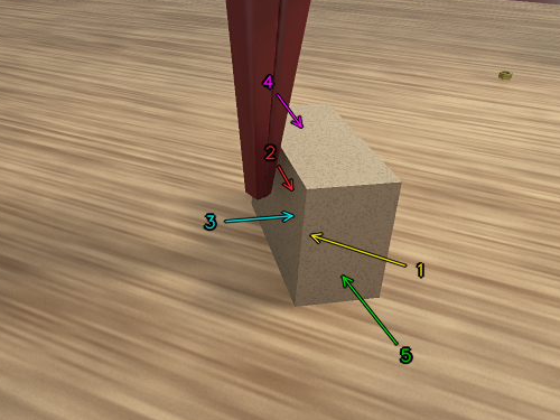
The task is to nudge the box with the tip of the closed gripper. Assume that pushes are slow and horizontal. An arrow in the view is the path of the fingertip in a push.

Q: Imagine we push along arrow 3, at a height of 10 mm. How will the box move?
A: It slides, and turns clockwise by about 25° (seen from above).
